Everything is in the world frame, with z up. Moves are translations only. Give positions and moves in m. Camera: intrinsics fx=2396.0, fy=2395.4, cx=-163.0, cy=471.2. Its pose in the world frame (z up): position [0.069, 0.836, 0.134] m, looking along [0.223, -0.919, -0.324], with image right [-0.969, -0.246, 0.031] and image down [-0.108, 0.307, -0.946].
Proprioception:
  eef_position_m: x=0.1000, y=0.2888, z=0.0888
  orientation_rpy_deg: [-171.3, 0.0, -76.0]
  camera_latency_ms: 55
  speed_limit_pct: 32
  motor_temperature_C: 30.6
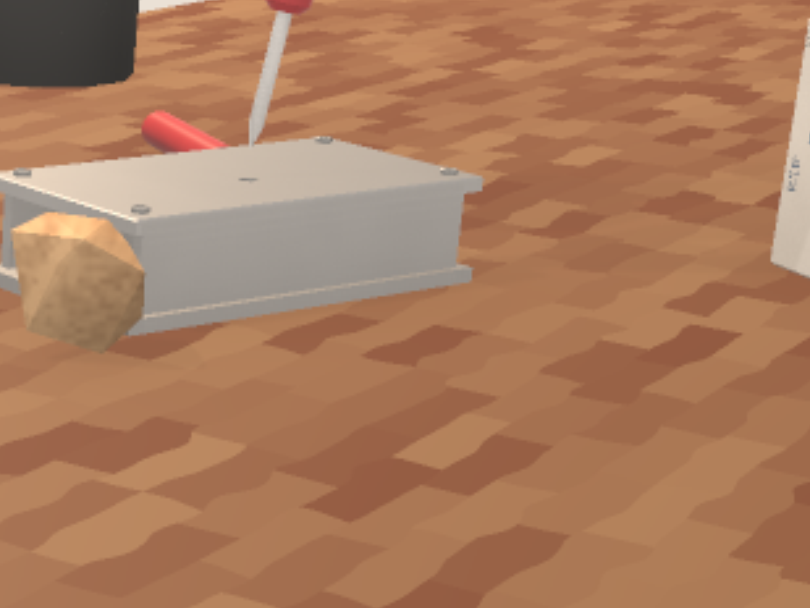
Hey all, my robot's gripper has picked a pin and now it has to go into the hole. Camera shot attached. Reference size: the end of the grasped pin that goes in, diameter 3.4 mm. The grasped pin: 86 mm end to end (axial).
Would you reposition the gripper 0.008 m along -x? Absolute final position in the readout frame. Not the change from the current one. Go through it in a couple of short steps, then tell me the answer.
Now at x=0.1000, y=0.2888, z=0.0888
Move by x=-0.0080, y=0.0000, z=0.0000
x: 0.1000 - 0.0080 = 0.0920
y: 0.2888 + 0.0000 = 0.2888
z: 0.0888 + 0.0000 = 0.0888
So: x=0.0920, y=0.2888, z=0.0888
